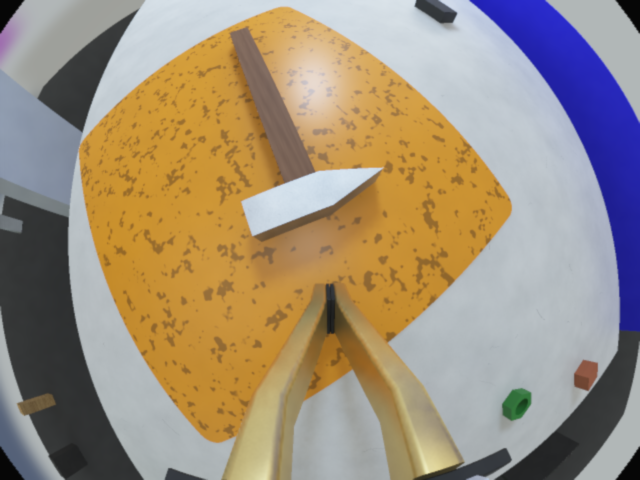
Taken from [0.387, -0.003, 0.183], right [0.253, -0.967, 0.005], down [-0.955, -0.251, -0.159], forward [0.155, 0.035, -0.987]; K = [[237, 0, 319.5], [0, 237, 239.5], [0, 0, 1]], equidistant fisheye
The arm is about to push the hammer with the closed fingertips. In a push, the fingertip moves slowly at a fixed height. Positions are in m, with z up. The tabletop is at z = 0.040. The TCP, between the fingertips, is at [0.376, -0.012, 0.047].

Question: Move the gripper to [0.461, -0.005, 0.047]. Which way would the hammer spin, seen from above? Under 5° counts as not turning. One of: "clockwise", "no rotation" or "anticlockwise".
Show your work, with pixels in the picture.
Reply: The push goes from [329, 300] to [351, 165].
In the picture, it goes mostly up.
The center of mass is at [296, 181].
The push's line passes right of the center of mass.
Pushing up, right of the center of mass, turns it counterclockwise.
Answer: anticlockwise
